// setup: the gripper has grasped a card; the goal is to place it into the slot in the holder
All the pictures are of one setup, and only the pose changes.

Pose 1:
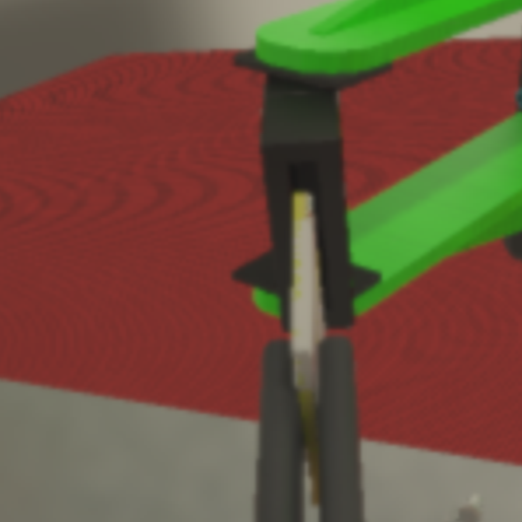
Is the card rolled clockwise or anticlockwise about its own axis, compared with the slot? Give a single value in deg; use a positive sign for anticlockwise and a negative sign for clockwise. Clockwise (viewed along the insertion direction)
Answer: 0.0
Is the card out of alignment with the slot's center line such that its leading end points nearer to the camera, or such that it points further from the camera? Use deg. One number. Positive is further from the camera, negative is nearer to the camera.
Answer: 0.0
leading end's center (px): (310, 267)

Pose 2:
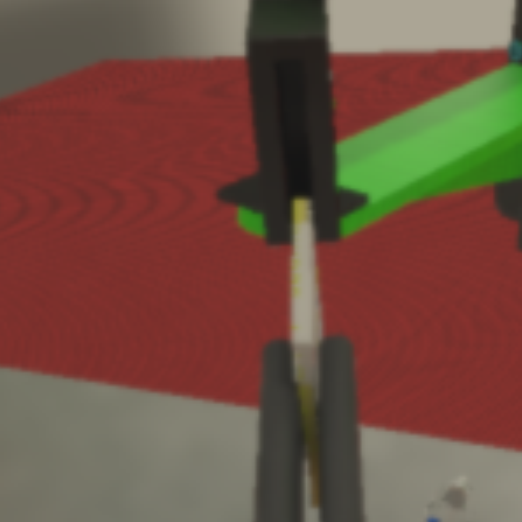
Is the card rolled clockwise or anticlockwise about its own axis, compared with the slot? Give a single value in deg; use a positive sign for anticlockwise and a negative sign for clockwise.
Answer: 0.9
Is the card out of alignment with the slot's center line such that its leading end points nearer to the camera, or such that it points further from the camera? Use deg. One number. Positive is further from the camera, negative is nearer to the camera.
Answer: 2.6
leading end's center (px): (309, 275)
